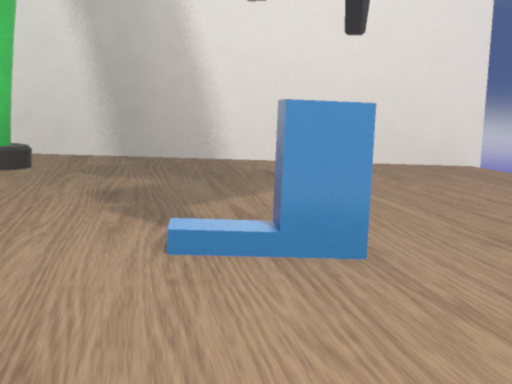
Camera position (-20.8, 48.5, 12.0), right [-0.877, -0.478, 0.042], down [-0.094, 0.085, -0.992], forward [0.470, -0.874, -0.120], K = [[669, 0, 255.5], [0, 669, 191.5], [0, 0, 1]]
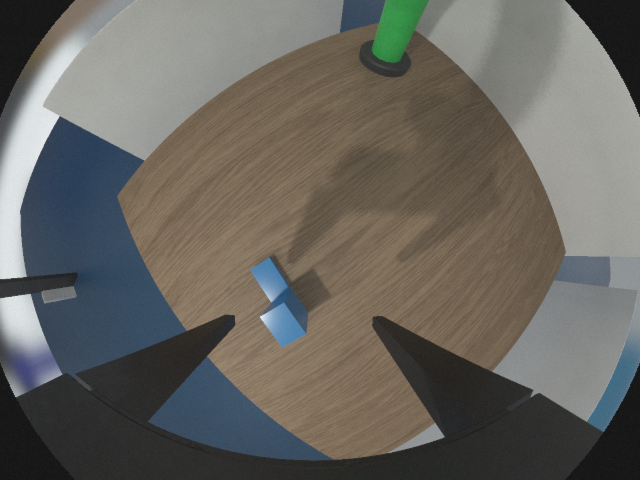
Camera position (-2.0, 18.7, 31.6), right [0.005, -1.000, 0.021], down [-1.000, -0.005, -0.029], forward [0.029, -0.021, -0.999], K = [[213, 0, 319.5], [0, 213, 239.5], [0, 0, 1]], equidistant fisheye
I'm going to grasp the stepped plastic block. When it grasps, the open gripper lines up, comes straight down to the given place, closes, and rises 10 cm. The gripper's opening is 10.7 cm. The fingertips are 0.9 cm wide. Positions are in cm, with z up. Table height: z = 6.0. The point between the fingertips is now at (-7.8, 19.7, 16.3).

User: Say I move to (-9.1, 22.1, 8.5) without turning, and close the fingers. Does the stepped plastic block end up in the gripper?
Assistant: Yes

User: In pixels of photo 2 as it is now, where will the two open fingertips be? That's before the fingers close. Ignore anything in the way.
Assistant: (239, 307) and (332, 309)

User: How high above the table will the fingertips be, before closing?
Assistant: 2.5 cm
